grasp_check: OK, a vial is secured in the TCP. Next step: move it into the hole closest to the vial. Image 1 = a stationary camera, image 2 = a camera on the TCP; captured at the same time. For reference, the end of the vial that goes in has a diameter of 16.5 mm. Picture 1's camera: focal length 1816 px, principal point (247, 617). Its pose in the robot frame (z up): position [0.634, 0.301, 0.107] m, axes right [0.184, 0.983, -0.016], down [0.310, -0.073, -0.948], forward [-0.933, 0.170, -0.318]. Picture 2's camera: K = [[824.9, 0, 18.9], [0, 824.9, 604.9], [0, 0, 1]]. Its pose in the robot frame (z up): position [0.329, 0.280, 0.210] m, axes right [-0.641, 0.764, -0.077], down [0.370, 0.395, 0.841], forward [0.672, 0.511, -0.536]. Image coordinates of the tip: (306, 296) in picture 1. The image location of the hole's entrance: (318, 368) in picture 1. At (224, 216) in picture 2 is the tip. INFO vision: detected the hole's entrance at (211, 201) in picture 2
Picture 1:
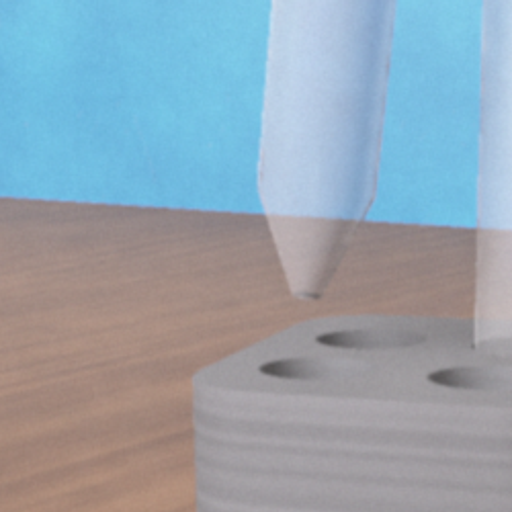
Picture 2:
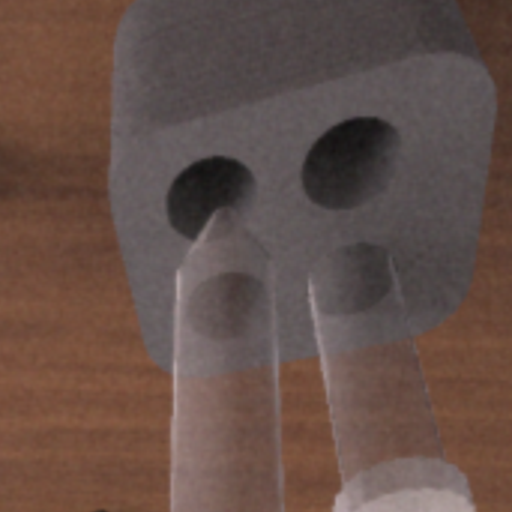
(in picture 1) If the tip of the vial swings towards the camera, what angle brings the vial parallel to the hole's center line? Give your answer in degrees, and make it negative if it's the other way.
+6
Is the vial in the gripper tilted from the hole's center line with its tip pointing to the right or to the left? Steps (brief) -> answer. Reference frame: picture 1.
Tip at (306, 296)
30 mm back along its center line: (327, 79)
If it were straight, that would be at (305, 76)
The difference has a component of 21.7 px to the right
At about 7.33 px/mm, that's 21.7 / 7.33 = 3.0 mm
Its back end leans asin(3.0 / 30) = 6° that way, so its tip points to the left
So: left
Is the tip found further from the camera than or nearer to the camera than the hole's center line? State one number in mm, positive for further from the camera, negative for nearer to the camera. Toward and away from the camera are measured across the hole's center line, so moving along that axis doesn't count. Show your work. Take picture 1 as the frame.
Picture 1: tip at (306, 296), hole at (318, 368)
Picture 2: tip at (224, 216), hole at (211, 201)
Let g be the gap along the axis, d the offset away from picture 1's camera, and s the offset to the right in picture 1
s ≈ -1.7 mm
In picture 1 it looks 10.2 mm out along the axis: 0.98 g + 0.19 d = 10.2
In picture 2 it looks 2.1 mm across the axis (right is positive): 0.93 d + 0.38 s = 2.1
Solving: g = 9.8 mm, d = 3.0 mm
So: +3.0
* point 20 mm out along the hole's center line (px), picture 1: (318, 225)
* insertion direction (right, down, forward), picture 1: [0.02, 0.95, 0.32]
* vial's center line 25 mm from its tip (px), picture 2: (225, 322)
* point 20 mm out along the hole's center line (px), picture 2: (216, 266)
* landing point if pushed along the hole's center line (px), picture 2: (221, 185)
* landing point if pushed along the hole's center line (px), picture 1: (307, 364)
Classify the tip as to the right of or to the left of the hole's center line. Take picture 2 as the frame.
right
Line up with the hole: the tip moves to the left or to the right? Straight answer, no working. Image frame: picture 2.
left
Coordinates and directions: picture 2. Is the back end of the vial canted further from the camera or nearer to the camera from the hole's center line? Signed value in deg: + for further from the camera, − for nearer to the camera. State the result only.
+7
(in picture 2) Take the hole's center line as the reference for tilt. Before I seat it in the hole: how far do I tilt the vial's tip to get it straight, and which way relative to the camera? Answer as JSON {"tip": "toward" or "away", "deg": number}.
{"tip": "away", "deg": 7}
